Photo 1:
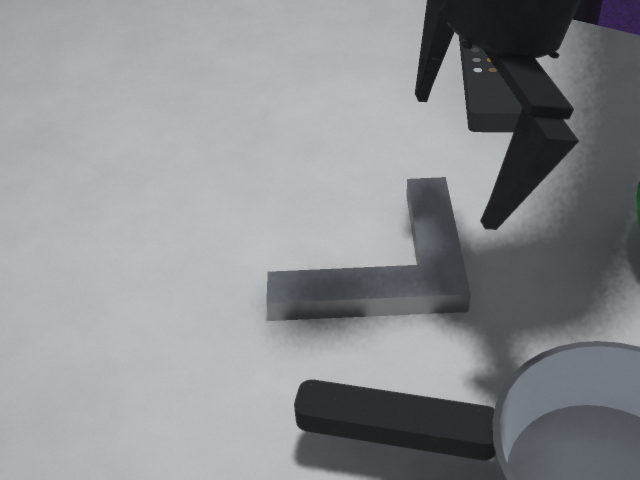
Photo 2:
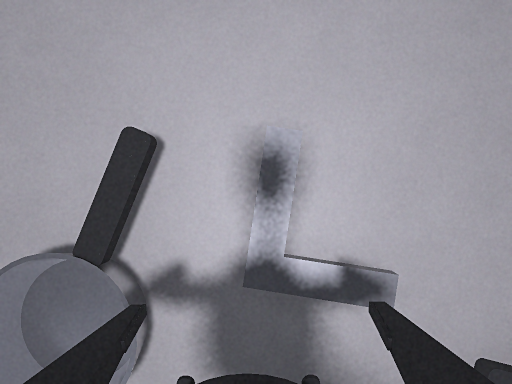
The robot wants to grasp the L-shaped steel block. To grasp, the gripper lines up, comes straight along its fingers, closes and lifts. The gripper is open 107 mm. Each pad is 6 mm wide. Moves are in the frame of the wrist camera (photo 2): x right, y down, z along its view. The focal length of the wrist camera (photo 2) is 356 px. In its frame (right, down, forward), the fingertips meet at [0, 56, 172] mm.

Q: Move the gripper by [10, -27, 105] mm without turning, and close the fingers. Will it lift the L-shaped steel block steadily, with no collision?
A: Yes

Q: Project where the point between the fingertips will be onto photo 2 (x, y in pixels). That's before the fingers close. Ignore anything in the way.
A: [269, 229]
